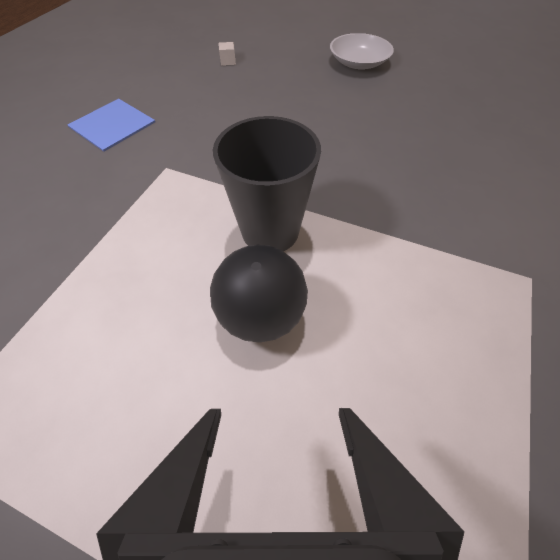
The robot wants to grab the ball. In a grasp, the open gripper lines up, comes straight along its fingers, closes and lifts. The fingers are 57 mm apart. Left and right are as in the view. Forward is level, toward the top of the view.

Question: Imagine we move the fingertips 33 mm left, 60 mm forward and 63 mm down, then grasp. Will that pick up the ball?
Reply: No

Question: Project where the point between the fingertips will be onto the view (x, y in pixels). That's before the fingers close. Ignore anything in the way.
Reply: (235, 341)

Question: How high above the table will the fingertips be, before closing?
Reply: 10 mm

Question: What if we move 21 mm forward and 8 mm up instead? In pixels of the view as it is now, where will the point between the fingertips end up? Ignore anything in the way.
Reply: (280, 362)

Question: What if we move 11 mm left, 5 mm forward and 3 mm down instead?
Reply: (257, 401)

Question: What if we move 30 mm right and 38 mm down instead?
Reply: (330, 423)

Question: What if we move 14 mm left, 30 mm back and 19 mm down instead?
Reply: (250, 482)

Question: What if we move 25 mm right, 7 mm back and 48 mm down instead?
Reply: (321, 438)

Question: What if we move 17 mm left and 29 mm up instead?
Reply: (239, 398)

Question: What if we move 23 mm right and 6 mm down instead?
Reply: (326, 413)
